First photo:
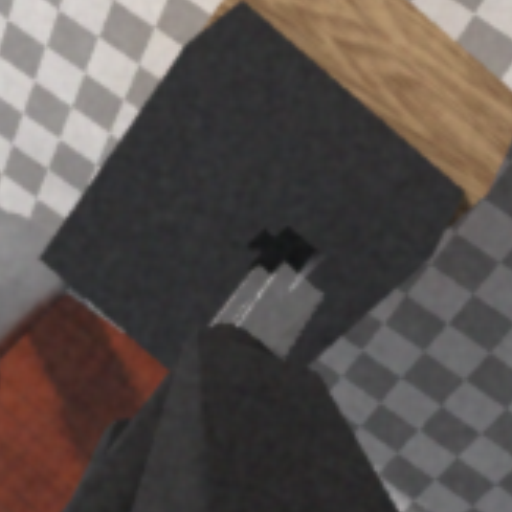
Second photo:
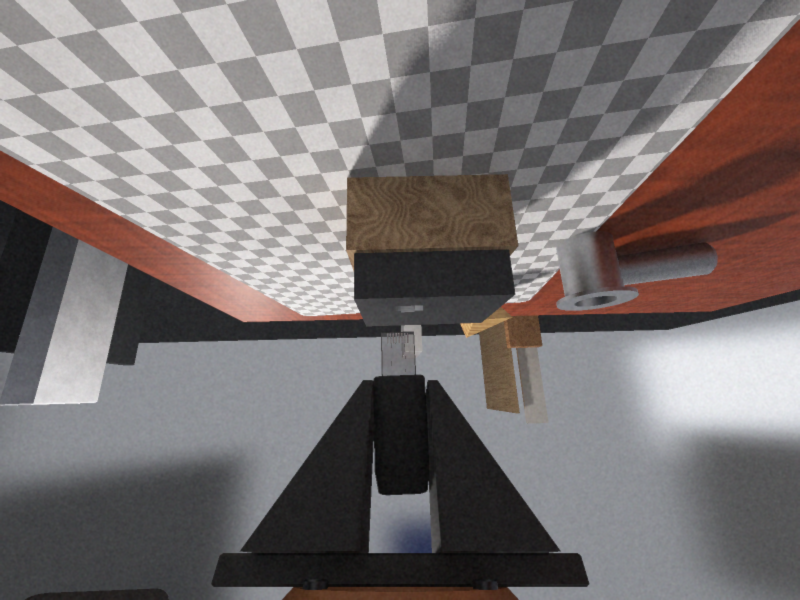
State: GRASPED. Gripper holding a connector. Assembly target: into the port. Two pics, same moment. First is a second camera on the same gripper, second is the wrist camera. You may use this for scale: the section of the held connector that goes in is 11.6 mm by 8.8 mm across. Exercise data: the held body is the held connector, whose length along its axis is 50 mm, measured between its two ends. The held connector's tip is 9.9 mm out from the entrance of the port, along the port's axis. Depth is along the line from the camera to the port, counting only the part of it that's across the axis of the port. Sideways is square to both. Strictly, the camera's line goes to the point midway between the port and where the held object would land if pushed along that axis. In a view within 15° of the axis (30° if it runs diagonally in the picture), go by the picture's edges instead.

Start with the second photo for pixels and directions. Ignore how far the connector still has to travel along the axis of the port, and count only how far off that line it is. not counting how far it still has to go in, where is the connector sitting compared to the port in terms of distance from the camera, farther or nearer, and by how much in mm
nearer, 2.3 mm

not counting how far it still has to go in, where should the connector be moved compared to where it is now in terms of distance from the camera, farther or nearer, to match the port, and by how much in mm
farther, 2.3 mm
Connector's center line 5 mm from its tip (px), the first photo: (266, 323)
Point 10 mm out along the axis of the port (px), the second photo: (409, 334)
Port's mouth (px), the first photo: (284, 263)
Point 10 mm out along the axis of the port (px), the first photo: (253, 305)
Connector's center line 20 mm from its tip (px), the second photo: (399, 391)
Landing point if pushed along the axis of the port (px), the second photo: (396, 307)
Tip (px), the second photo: (397, 333)
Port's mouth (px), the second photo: (408, 308)
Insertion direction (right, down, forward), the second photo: [-0.03, -0.96, 0.27]
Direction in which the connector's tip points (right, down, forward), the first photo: [0.37, -0.44, 0.82]
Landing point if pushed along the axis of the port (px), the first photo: (311, 257)
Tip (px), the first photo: (282, 299)

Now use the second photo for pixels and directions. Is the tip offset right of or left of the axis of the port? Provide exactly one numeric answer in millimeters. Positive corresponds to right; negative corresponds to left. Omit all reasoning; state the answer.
-4.2

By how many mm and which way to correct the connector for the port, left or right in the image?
4.2 mm right

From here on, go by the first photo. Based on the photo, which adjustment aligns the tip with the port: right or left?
Left
